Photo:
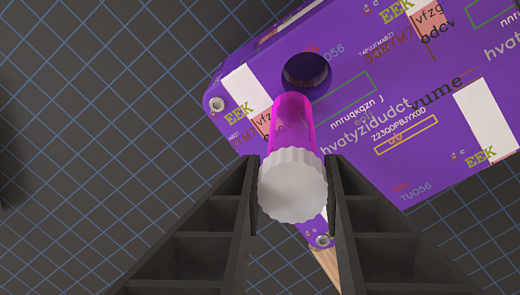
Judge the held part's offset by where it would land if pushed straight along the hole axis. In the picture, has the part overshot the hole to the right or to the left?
It has overshot to the left.

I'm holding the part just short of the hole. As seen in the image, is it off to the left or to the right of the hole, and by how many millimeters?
To the left, 5.1 mm

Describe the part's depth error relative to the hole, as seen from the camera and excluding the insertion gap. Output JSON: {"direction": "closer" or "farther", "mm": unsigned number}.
{"direction": "farther", "mm": 9.6}

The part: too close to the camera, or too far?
Too far
